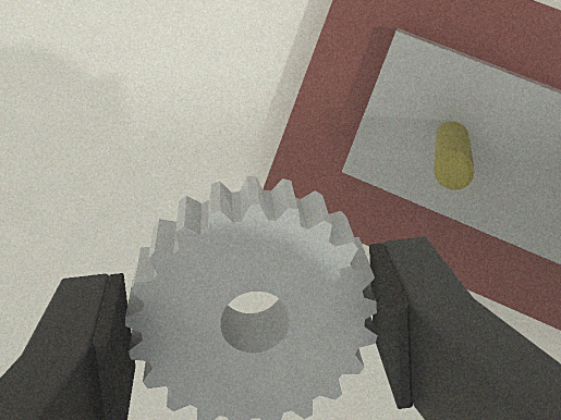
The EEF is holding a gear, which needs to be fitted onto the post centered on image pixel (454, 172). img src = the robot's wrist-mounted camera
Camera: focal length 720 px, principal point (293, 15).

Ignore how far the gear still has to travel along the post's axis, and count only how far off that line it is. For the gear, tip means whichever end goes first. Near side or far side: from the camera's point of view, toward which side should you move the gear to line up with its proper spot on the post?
Near side
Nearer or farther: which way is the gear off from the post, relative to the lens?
Farther
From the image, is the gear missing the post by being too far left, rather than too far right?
Yes
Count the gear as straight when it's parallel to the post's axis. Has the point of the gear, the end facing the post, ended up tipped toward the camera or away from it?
Toward the camera
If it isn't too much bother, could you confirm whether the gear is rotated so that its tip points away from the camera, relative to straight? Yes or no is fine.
No
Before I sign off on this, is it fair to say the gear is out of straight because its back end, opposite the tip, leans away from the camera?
Yes
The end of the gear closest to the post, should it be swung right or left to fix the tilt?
It should be swung right.
